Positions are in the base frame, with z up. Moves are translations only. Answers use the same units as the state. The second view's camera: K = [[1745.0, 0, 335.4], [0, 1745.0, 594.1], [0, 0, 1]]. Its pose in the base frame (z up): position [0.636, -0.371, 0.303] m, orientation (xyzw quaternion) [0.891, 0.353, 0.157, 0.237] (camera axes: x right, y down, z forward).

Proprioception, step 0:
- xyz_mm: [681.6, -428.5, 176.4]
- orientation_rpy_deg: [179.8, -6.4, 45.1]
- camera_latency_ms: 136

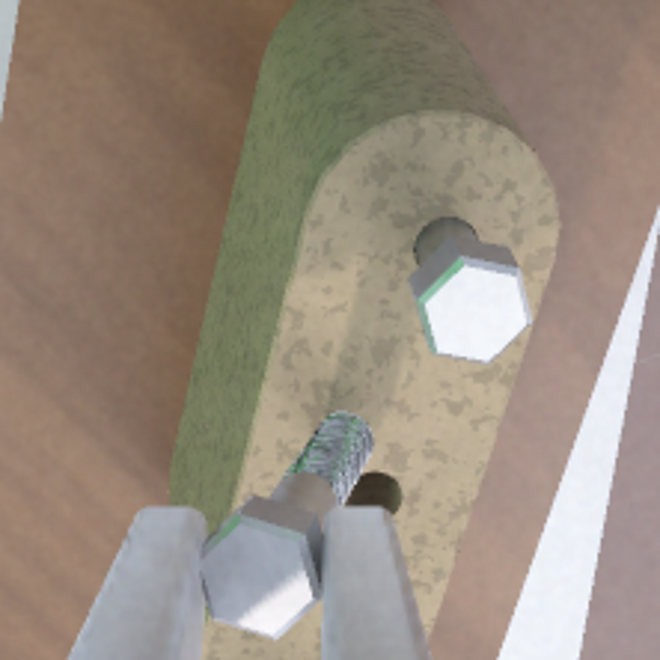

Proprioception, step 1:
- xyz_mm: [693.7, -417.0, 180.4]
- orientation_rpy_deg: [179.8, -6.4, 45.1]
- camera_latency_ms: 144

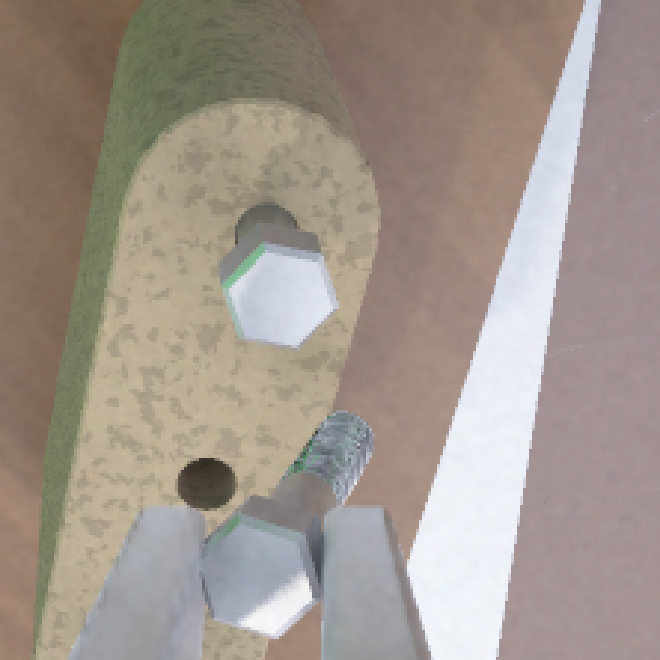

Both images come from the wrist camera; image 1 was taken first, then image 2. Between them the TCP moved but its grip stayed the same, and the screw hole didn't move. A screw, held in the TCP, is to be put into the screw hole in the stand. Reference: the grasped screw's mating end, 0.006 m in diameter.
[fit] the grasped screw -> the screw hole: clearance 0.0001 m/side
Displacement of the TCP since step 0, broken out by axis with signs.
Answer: [12.1, 11.5, 4.0]
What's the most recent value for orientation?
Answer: [179.8, -6.4, 45.1]
